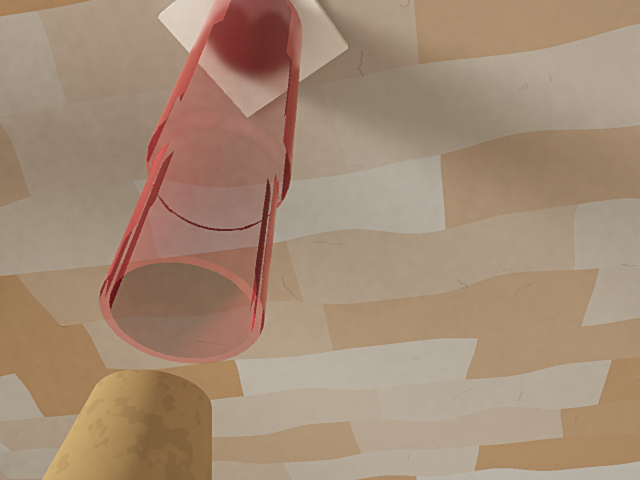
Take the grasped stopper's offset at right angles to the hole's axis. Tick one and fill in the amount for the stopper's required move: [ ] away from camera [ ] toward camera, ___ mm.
Toward camera, 6 mm
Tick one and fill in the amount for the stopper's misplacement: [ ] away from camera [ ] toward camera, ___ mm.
Away from camera, 6 mm
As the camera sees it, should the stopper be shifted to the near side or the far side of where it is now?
the near side
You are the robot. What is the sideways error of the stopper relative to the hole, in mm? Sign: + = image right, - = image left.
-1 mm
